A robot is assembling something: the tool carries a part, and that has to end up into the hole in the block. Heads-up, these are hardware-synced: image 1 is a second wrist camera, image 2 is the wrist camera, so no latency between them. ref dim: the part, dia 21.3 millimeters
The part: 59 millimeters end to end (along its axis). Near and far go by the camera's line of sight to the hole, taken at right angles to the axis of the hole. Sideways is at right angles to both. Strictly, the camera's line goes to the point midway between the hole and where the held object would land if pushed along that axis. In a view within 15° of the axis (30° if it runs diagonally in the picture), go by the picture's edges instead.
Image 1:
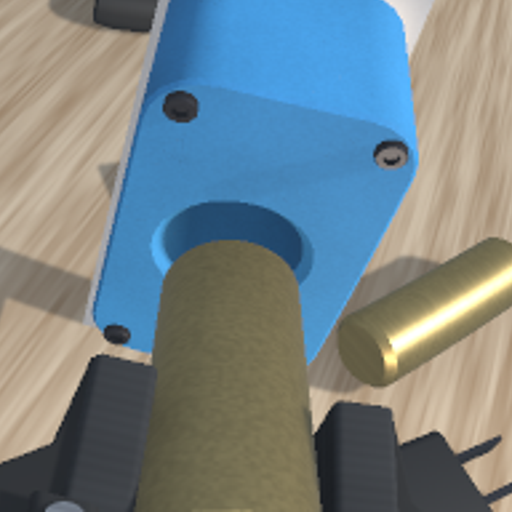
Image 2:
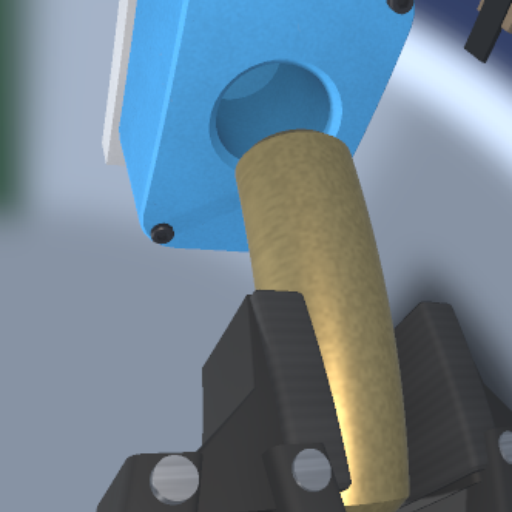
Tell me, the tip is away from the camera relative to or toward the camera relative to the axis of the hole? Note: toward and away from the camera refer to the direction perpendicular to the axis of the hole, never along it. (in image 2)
Away
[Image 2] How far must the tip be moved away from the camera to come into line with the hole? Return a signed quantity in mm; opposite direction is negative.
-1
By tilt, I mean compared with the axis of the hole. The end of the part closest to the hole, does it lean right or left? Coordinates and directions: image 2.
It leans right.
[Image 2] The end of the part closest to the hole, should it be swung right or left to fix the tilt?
It should be swung left.
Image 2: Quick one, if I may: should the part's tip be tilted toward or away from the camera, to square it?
Away
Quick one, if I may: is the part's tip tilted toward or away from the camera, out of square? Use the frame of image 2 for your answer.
Toward
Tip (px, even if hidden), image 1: (230, 290)
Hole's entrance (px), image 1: (232, 255)
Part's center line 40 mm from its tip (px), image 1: (226, 468)
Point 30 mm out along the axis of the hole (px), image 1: (213, 410)
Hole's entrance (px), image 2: (277, 122)
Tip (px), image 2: (291, 158)
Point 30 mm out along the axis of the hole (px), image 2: (343, 239)
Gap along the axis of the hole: 9 mm
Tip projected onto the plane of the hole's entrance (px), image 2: (274, 130)
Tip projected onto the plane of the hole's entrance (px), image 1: (235, 249)
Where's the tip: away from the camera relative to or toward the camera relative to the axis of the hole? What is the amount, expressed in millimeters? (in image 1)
Toward, 2 mm
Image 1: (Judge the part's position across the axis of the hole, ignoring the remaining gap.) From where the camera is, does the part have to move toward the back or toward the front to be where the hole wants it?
back
